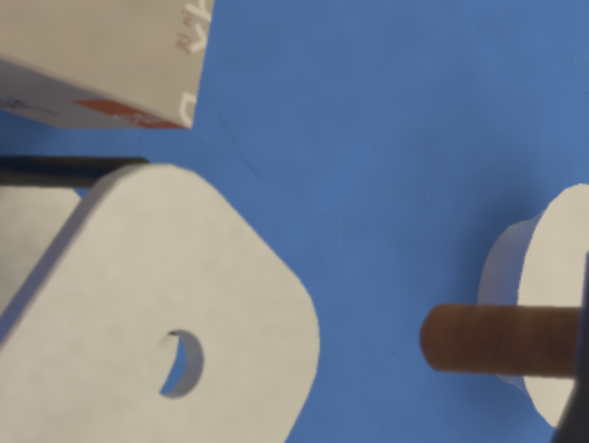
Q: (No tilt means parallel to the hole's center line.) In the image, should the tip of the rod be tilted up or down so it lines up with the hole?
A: up

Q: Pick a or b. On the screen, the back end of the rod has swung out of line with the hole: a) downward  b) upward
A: b

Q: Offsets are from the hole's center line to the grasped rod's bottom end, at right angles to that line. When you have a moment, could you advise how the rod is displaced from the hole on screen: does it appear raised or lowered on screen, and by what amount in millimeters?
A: Raised, 7.6 mm

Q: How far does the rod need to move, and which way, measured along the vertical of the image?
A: 7.6 mm toward the bottom

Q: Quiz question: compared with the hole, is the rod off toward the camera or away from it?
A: Away from it
